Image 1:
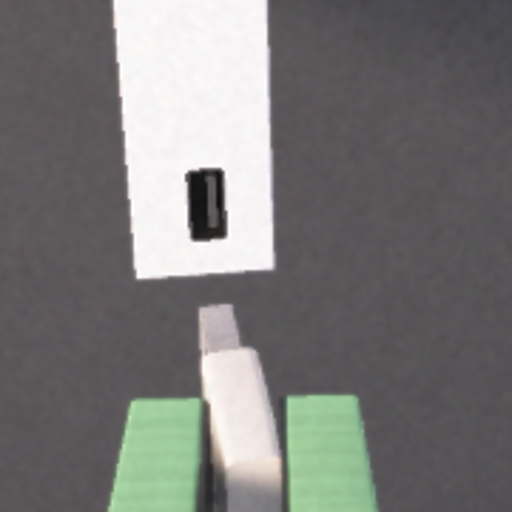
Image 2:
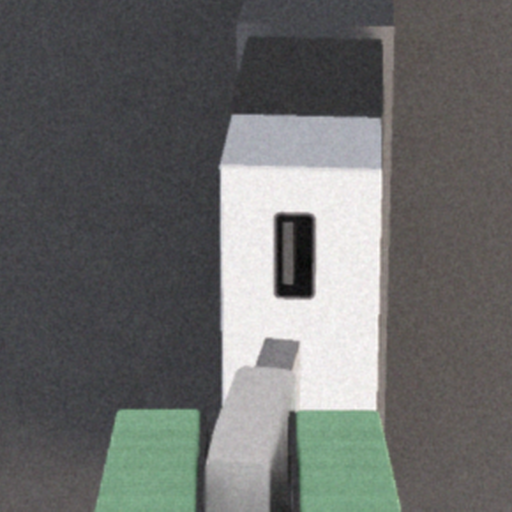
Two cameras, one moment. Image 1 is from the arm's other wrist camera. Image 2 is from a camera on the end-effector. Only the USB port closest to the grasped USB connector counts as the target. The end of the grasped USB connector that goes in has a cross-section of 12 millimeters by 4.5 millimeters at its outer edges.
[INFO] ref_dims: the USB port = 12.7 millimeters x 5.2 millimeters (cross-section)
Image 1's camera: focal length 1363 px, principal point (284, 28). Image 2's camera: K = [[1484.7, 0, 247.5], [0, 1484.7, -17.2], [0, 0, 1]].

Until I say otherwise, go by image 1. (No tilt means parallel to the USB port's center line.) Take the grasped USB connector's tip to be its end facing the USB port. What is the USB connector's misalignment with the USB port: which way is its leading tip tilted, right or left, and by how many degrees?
Left, 5 degrees

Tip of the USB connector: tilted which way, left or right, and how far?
5° to the left
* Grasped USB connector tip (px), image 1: (216, 338)

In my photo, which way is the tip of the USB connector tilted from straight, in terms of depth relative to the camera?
Toward the camera
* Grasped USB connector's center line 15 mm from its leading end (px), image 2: (261, 451)
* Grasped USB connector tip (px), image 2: (282, 382)

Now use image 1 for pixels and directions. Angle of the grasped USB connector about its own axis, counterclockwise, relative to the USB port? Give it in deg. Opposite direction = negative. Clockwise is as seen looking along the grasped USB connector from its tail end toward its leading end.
0

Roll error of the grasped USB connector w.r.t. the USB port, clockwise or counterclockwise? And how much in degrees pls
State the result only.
0°
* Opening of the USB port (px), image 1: (206, 205)
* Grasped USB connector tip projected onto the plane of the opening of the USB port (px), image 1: (205, 205)
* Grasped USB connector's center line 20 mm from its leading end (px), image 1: (240, 445)
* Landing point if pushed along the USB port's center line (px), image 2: (295, 256)
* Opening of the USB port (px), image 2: (294, 256)
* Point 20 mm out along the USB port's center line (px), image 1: (213, 281)
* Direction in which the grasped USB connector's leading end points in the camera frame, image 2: [0.17, -0.25, 0.95]
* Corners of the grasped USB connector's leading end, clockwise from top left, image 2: (264, 335), (301, 339), (300, 429), (263, 425)
